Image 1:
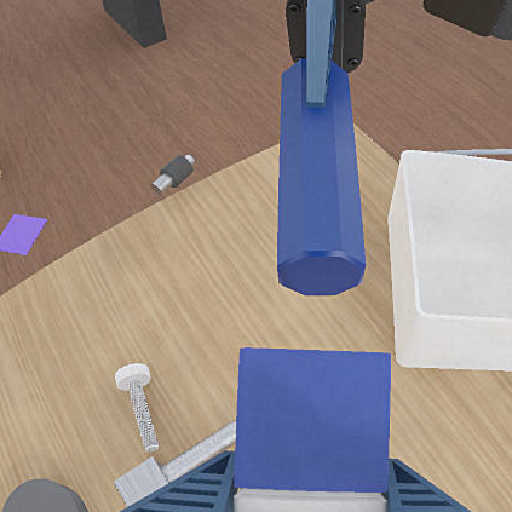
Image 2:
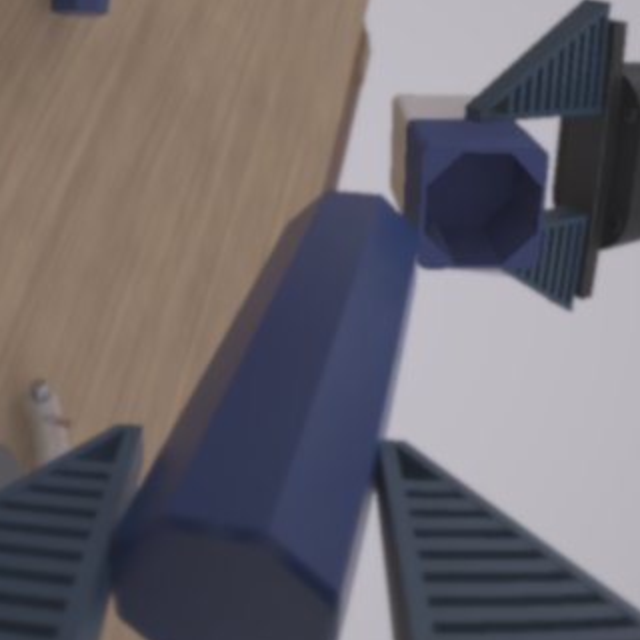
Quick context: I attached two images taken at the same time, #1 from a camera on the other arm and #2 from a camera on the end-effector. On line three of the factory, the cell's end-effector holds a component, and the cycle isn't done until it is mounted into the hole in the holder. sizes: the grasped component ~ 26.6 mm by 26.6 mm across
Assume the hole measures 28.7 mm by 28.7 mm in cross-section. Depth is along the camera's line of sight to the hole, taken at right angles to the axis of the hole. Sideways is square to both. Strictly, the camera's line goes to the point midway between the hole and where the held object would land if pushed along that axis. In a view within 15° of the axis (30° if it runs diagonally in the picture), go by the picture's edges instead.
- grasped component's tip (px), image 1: (321, 277)
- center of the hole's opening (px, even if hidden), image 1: (313, 360)
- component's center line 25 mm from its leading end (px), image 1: (319, 212)
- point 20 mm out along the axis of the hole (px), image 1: (316, 276)
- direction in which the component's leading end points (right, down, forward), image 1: [0.01, 0.95, -0.32]
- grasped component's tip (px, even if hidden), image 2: (353, 251)
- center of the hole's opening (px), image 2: (483, 210)
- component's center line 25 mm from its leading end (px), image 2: (331, 310)
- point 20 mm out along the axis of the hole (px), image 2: (503, 241)
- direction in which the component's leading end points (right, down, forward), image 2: [0.26, -0.45, 0.86]
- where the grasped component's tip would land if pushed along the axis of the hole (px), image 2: (343, 201)
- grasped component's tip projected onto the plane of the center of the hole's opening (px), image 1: (318, 376)
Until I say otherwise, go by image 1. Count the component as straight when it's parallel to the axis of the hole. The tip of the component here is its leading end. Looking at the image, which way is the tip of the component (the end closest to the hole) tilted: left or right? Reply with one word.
right
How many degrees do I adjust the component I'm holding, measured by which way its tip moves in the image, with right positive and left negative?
-3°
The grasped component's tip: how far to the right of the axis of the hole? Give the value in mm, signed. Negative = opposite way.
1.2
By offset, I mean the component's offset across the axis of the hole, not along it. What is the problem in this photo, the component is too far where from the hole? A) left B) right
B
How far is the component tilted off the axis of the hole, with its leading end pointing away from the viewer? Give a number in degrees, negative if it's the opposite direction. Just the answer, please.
-13
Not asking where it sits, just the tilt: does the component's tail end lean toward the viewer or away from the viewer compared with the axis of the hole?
away
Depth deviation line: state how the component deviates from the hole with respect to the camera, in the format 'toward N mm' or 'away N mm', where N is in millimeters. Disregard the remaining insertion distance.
away 34.0 mm
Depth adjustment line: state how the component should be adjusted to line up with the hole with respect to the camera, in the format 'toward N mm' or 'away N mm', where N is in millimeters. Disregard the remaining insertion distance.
toward 34.0 mm
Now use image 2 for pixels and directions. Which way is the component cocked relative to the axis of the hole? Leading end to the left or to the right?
right
